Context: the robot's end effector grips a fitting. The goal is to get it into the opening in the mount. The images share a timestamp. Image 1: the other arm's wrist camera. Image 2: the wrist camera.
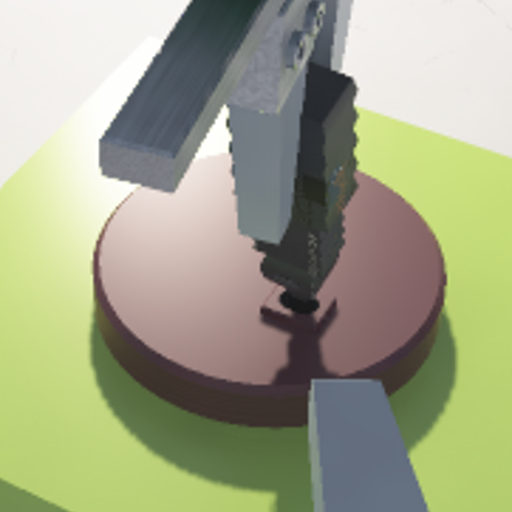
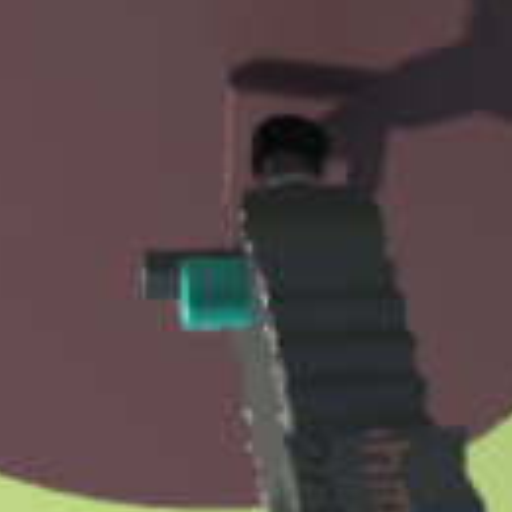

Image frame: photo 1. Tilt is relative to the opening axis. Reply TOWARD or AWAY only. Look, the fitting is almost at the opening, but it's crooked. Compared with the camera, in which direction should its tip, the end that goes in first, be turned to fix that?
TOWARD

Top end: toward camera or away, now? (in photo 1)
toward

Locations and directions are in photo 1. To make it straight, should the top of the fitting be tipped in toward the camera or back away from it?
It should be tipped 12 degrees back away from the camera.

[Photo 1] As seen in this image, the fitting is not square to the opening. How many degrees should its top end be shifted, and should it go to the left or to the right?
5 degrees, to the right

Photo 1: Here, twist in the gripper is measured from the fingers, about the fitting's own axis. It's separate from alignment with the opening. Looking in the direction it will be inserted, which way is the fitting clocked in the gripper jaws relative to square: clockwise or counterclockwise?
Clockwise

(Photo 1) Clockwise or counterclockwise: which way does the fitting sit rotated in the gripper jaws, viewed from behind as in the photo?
Clockwise
